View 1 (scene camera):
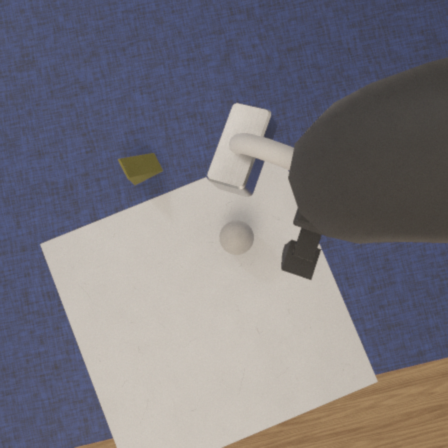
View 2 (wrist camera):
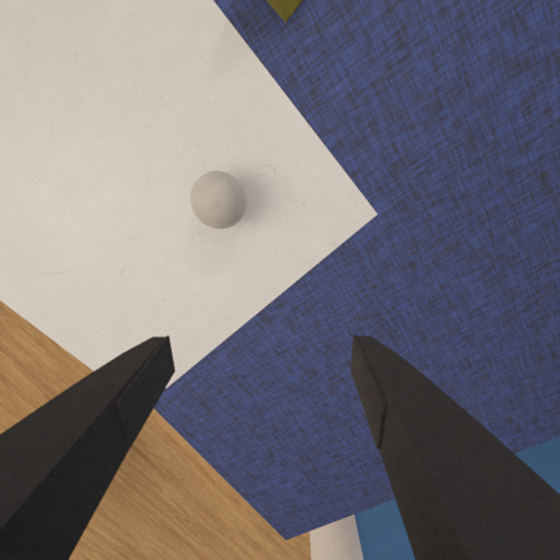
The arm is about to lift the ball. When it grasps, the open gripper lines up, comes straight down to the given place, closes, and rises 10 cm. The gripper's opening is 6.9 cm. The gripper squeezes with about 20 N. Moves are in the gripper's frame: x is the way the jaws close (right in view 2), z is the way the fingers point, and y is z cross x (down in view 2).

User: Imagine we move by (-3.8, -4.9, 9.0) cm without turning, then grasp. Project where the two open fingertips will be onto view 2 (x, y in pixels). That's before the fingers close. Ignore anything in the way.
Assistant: (157, 205) and (264, 204)

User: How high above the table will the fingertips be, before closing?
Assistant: 3.6 cm

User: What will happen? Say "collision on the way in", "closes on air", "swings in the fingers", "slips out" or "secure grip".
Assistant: slips out
